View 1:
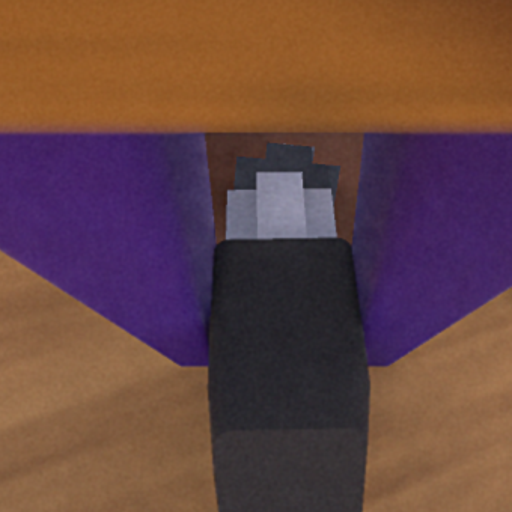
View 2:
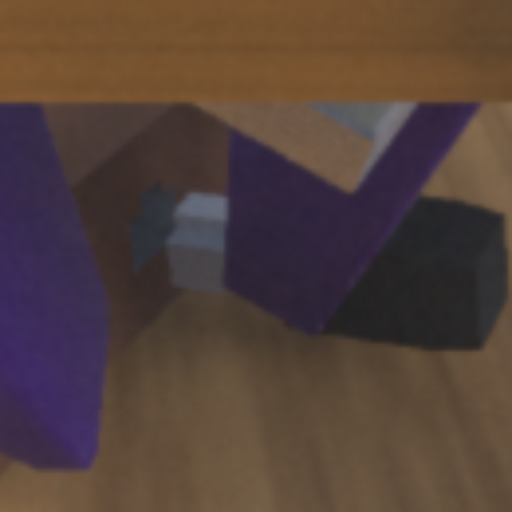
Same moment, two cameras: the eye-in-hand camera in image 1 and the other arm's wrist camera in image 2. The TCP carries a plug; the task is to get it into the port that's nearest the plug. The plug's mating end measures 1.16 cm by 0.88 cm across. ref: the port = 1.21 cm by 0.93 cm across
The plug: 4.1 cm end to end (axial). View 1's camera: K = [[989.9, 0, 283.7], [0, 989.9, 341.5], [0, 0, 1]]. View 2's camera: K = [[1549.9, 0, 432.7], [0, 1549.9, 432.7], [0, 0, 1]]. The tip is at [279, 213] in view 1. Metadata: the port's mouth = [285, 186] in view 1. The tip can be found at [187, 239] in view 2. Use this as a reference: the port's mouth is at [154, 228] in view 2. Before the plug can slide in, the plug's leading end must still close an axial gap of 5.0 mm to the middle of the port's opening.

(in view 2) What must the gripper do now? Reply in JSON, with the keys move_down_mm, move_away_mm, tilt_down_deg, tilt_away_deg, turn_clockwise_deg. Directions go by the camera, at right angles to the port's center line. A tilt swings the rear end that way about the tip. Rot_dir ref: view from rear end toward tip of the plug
{"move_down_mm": -0.6, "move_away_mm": 0.5, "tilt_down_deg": 3, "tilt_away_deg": 0, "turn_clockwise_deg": 6}
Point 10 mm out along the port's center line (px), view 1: [285, 238]
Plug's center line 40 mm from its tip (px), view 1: [290, 477]
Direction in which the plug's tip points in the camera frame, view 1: [-0.03, -0.65, 0.76]
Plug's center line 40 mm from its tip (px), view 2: [486, 281]
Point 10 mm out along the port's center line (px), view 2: [224, 242]
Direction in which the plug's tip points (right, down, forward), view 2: [-0.95, -0.16, 0.27]
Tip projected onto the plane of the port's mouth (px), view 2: [152, 232]
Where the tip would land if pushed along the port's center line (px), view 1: [279, 187]
